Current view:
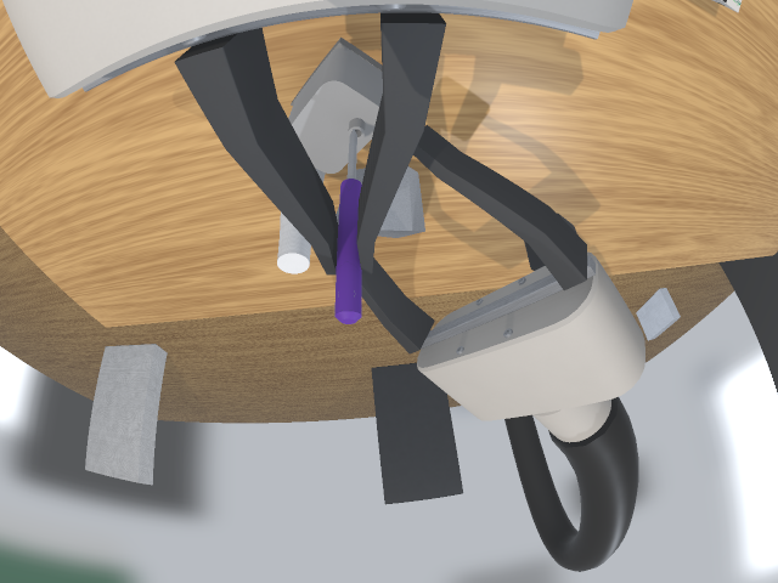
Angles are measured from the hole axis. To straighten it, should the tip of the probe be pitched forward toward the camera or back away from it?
The tip should be pitched back away from the camera.
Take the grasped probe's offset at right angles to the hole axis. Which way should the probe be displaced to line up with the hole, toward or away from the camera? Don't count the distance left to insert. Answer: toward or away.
away
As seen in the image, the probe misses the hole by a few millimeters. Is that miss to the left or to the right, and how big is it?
To the left, 2 mm
